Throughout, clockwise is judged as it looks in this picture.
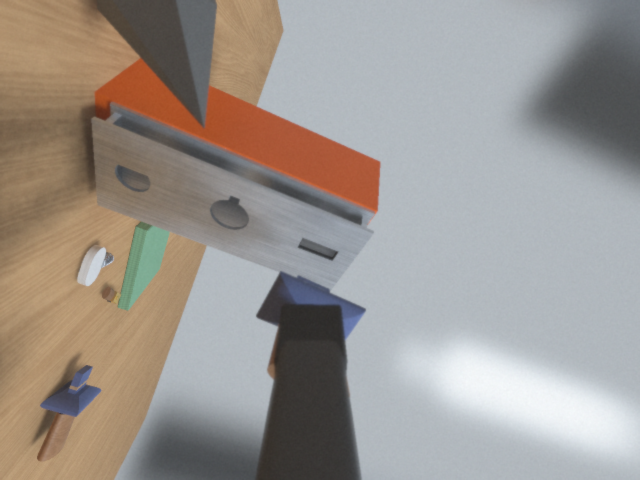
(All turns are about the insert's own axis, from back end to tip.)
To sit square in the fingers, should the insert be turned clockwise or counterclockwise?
Counterclockwise
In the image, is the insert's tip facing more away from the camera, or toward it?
Away
